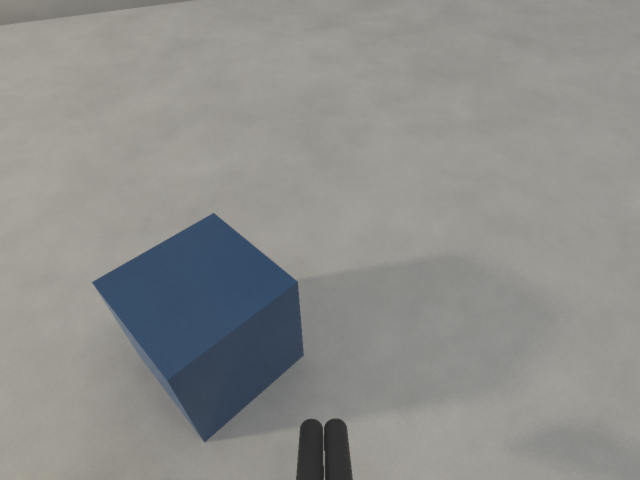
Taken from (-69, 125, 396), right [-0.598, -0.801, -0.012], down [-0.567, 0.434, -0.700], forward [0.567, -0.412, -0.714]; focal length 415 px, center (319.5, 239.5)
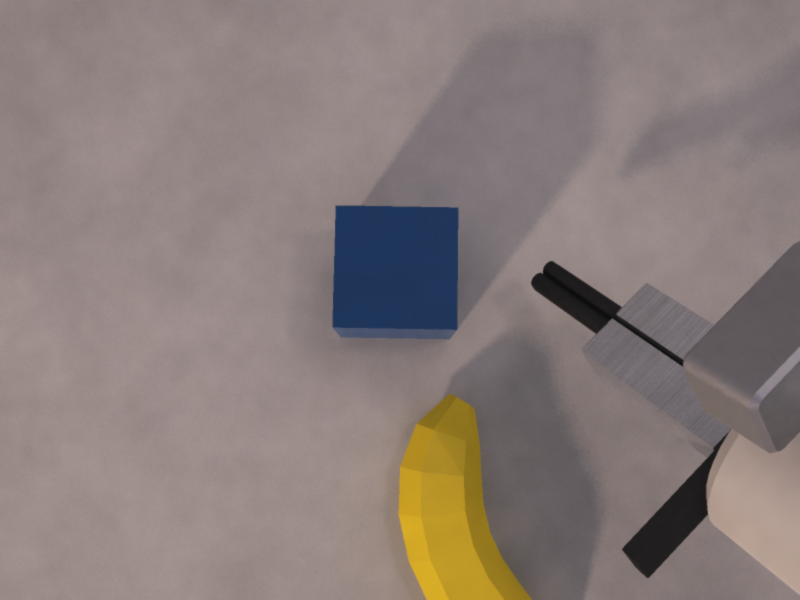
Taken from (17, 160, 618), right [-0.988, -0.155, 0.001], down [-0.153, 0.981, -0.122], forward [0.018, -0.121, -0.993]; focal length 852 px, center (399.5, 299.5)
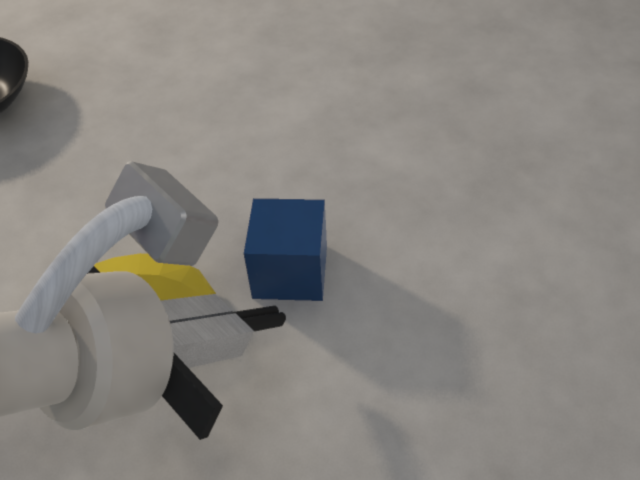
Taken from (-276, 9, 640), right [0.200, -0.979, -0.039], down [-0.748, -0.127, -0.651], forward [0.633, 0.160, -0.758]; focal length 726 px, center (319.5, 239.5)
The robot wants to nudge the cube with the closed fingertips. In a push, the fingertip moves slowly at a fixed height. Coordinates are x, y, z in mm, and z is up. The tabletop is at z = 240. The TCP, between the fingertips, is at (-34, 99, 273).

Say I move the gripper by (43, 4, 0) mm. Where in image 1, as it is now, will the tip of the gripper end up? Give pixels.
(237, 336)

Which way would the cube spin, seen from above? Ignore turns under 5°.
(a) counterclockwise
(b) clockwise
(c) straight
c
